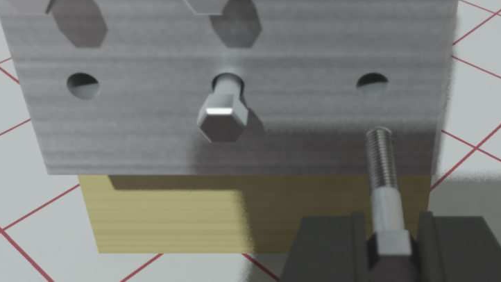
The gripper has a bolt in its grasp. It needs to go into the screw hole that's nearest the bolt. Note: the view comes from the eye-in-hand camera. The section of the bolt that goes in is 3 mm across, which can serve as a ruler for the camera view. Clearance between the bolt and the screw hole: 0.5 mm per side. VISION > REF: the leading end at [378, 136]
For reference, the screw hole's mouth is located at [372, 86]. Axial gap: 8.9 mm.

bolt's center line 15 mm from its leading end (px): [390, 243]
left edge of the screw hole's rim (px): [356, 88]
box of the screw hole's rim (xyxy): [356, 72, 389, 99]
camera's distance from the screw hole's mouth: 8.2 cm
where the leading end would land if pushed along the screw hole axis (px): [373, 88]
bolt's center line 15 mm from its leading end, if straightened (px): [390, 243]

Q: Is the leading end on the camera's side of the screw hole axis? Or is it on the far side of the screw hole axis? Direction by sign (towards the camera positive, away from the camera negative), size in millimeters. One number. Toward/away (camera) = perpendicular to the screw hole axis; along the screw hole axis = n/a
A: 0

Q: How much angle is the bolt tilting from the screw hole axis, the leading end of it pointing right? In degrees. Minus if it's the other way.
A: 0

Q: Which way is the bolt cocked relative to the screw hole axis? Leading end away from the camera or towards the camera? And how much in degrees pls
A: 0 degrees
